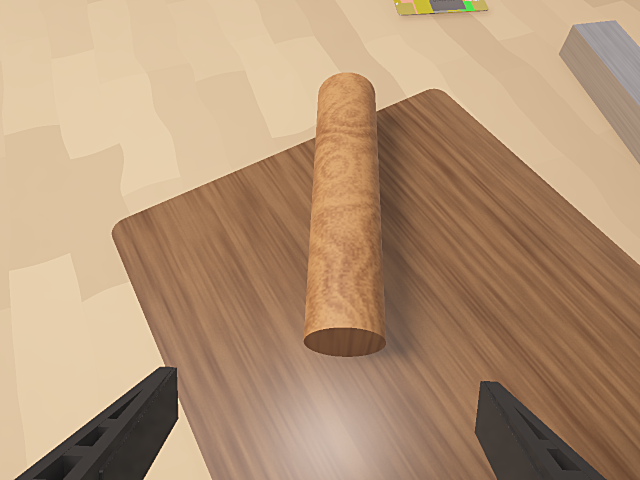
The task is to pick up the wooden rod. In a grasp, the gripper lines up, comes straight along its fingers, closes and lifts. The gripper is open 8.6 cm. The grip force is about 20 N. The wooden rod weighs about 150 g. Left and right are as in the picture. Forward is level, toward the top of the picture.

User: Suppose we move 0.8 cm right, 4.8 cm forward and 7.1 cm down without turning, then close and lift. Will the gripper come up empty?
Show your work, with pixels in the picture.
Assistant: Open fingertips: (251, 330) and (432, 337)
Their height above the table: 3.5 cm
Way in: clear.
The fingers overlap it by 0.3 cm from their tips.
They meet a corner or a slope.
That's too steep for friction to hold.
Answer: Yes.

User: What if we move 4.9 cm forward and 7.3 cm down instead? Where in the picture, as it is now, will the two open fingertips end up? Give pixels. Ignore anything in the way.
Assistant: (235, 329) and (414, 336)

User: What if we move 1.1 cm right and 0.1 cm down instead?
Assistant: (217, 393) and (515, 407)

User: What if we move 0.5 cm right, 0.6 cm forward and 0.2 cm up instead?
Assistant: (196, 371) and (492, 385)

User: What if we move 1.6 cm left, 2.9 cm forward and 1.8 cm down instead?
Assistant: (161, 323) and (403, 333)

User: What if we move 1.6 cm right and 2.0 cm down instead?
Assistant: (241, 409) and (507, 421)

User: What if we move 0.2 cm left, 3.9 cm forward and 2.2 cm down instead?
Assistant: (206, 302) and (436, 312)
